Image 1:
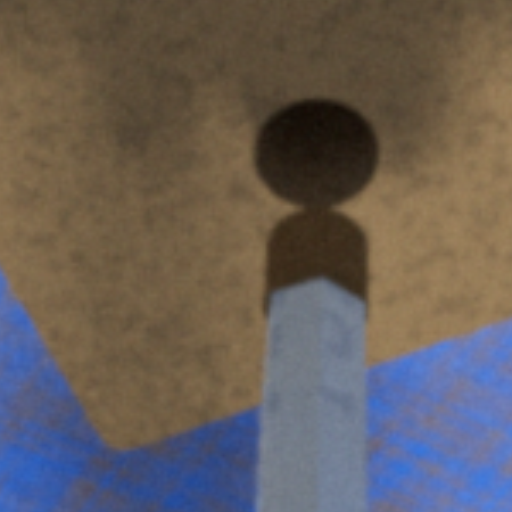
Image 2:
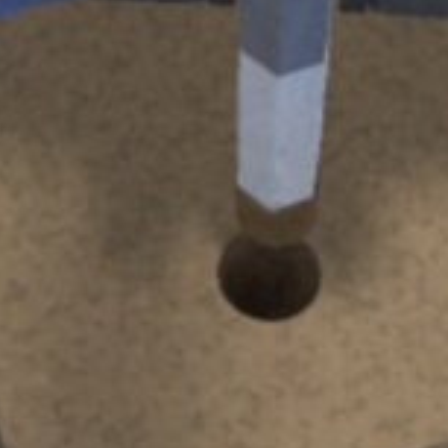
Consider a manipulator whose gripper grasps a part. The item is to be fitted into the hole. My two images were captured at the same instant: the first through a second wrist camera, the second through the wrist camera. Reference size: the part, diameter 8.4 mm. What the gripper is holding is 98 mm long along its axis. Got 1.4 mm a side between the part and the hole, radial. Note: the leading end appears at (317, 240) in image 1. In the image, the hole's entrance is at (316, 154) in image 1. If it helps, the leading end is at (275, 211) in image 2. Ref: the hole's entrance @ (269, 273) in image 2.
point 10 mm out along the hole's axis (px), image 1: (319, 210)
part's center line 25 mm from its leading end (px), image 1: (311, 457)
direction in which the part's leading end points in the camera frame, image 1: [0.10, -0.60, 0.80]
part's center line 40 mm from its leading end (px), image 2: (286, 20)
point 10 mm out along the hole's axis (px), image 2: (275, 225)
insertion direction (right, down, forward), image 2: [-0.06, 0.68, 0.73]
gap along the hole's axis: 13.8 mm
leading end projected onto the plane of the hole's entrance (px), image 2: (266, 279)
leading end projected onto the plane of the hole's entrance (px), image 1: (313, 161)
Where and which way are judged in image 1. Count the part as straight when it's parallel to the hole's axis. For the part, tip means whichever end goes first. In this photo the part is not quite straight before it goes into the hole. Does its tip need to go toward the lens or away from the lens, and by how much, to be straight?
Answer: Away from the lens, 8°
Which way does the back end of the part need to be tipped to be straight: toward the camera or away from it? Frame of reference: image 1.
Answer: The back end needs to be tipped toward the camera.
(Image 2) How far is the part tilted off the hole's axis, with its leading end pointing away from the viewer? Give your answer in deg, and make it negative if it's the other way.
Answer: 8
